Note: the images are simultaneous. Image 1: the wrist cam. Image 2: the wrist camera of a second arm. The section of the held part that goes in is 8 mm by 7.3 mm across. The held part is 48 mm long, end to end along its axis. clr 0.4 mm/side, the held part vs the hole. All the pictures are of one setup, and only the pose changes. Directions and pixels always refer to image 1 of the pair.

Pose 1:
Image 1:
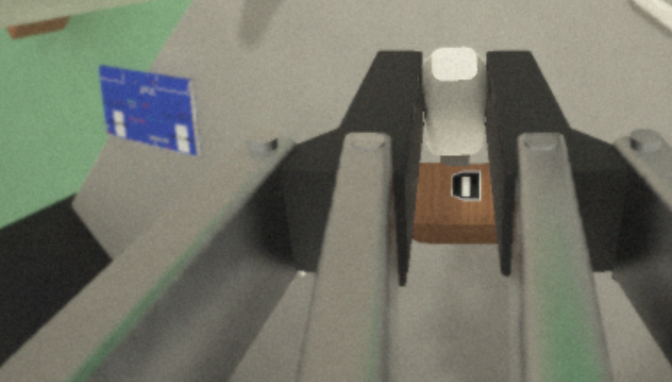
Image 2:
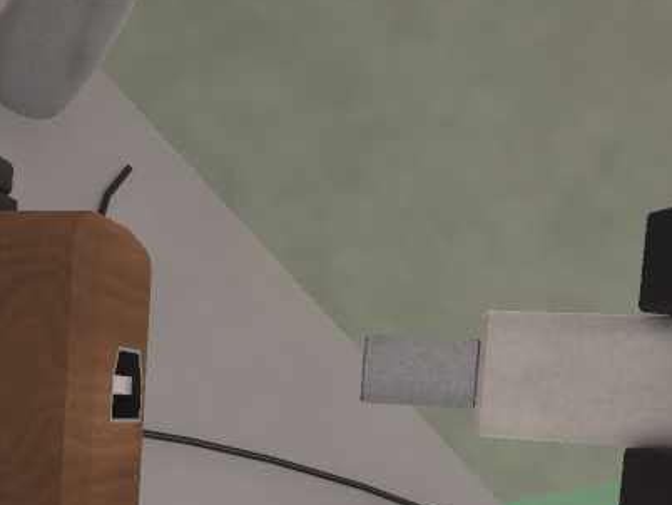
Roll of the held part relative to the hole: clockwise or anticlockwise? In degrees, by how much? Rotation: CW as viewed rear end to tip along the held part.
anticlockwise, 3°
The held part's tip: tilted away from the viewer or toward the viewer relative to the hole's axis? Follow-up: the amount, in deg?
0°
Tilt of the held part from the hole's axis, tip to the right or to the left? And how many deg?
0°
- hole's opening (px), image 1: x=466, y=185

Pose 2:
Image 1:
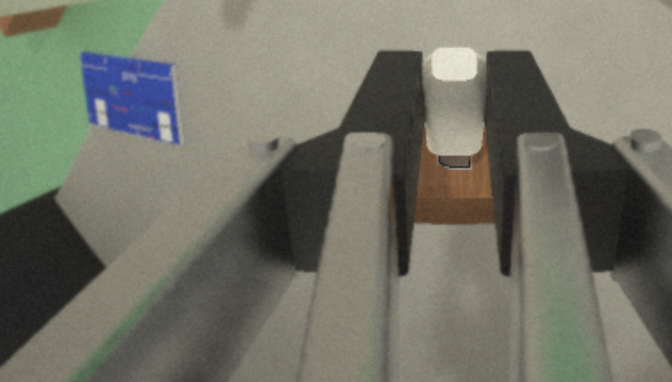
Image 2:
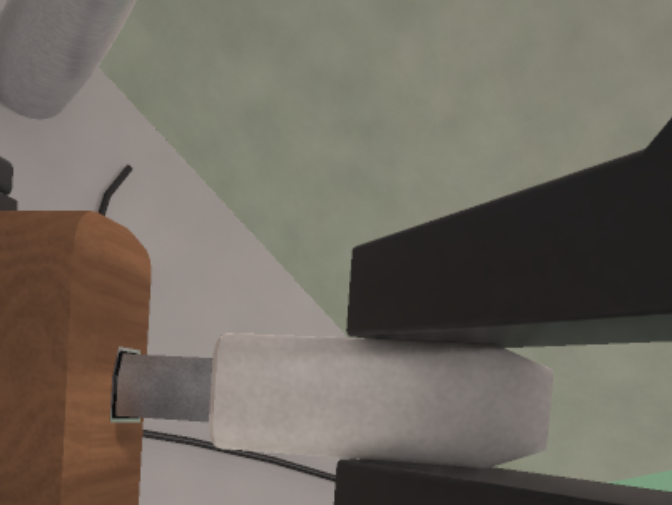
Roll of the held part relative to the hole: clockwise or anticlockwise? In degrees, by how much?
0°
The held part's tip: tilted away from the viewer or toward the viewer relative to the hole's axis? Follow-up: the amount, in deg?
0°
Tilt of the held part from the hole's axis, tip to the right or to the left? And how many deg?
0°
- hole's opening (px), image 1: x=454, y=152

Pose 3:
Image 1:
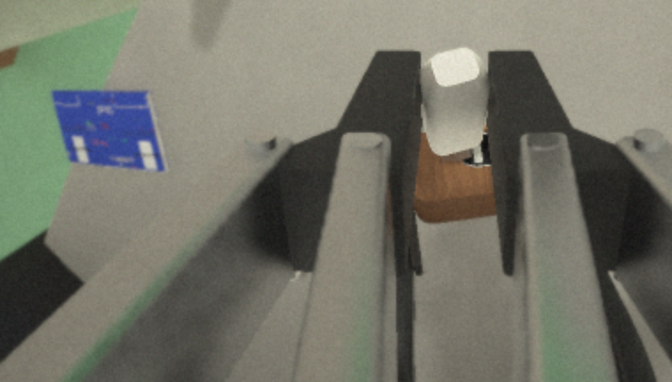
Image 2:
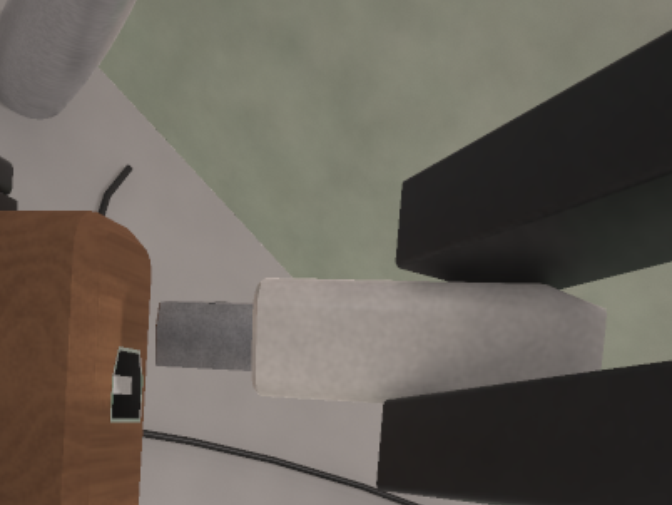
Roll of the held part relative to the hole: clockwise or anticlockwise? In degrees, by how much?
anticlockwise, 8°
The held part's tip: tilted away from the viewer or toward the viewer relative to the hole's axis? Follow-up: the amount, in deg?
away, 1°
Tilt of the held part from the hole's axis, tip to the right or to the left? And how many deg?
0°
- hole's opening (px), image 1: x=477, y=150

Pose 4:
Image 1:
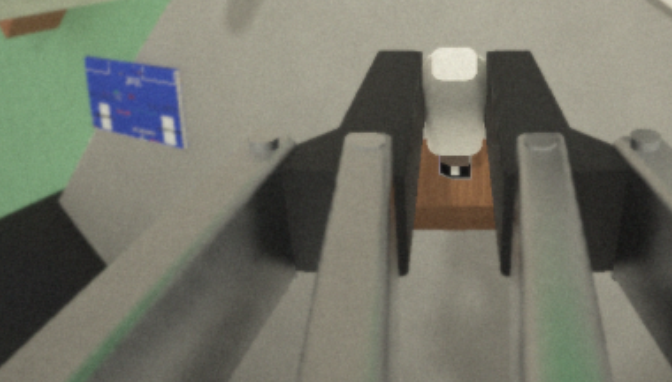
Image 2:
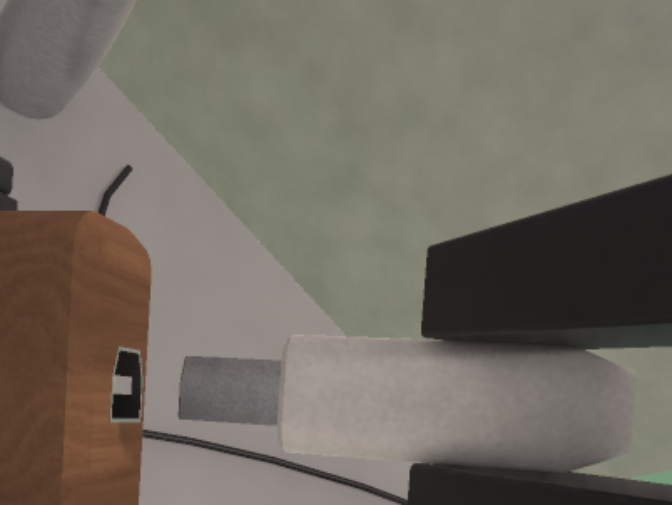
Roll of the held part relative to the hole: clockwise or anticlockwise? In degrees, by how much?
0°
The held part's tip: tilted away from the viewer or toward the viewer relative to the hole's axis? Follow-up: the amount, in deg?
0°
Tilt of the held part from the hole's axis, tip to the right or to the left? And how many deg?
0°
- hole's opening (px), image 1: x=455, y=162

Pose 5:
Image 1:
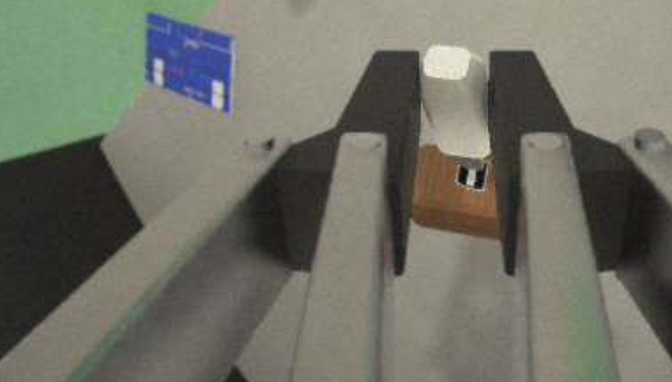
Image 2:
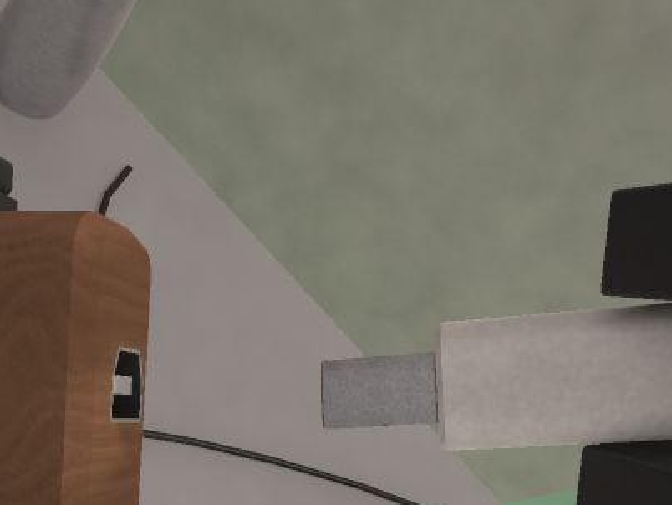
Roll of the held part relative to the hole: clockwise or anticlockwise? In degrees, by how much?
0°
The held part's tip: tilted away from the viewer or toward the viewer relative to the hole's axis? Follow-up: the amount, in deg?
toward, 1°
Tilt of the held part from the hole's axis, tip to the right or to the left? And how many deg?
right, 7°
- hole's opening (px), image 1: x=471, y=174

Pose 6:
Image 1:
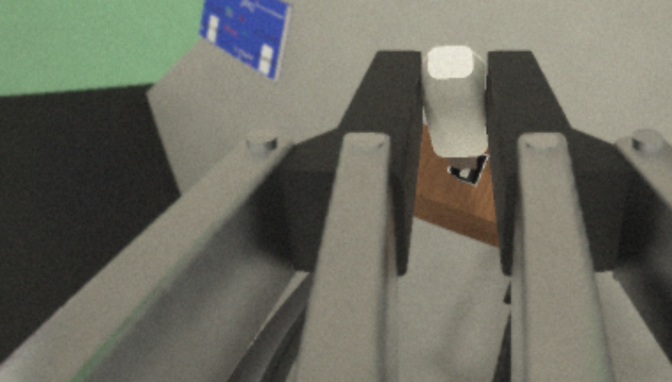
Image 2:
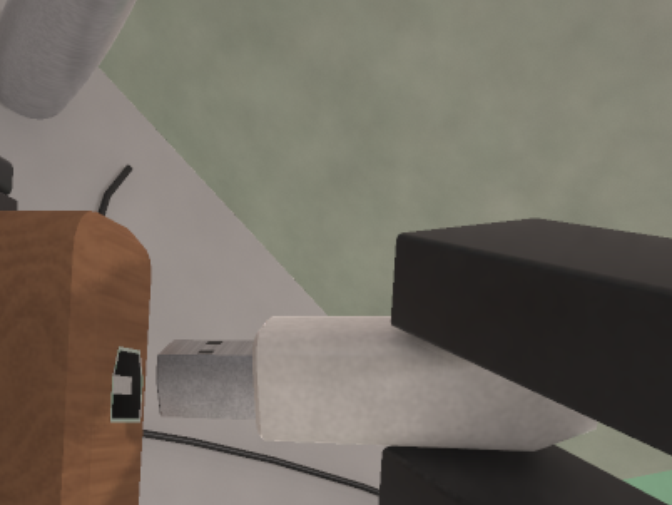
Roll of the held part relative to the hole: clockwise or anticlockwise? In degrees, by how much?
anticlockwise, 22°
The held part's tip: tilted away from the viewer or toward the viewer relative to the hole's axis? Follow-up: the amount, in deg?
toward, 1°
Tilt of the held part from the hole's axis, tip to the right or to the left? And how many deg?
right, 2°
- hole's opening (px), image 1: x=467, y=165
